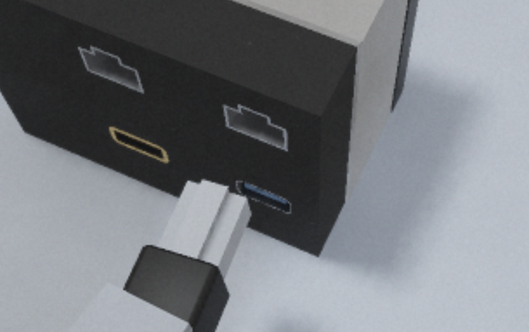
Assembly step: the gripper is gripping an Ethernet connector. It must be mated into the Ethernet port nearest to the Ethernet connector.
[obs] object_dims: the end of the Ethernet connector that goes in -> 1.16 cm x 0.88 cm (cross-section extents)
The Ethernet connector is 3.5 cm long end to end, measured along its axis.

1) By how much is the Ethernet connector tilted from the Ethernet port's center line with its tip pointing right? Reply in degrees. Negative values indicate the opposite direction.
-5
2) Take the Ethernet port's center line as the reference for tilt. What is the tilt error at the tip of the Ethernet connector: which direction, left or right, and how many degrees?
Left, 5°
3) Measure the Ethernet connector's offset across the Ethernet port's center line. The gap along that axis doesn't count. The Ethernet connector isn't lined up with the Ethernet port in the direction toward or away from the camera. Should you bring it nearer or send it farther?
Farther
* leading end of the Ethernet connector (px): (220, 196)
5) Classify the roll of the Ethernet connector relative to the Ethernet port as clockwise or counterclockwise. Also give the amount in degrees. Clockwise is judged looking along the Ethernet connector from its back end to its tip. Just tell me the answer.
4 deg counterclockwise
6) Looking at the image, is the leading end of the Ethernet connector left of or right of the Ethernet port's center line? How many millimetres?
0 mm
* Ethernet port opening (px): (255, 128)
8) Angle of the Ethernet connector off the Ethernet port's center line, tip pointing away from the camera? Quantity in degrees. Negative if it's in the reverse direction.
2
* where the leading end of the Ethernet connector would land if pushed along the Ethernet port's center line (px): (259, 125)
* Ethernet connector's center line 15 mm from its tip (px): (188, 269)
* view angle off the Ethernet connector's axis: 67 deg
